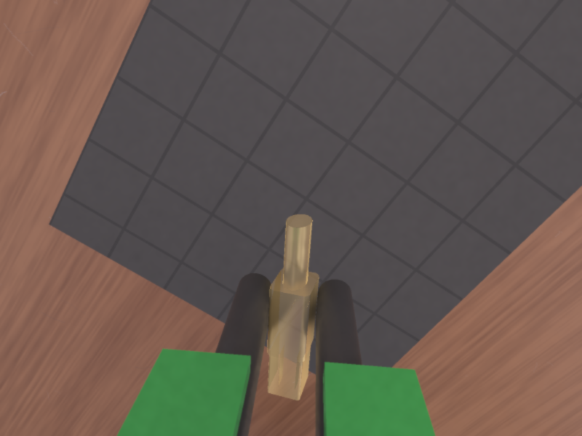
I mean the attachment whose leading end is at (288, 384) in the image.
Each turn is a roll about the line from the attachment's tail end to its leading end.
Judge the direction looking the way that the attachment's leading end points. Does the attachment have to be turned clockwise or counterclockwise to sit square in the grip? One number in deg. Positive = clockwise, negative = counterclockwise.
-13
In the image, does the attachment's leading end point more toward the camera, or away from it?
Away
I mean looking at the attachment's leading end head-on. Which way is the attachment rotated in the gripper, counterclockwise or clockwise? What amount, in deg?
Counterclockwise, 13°
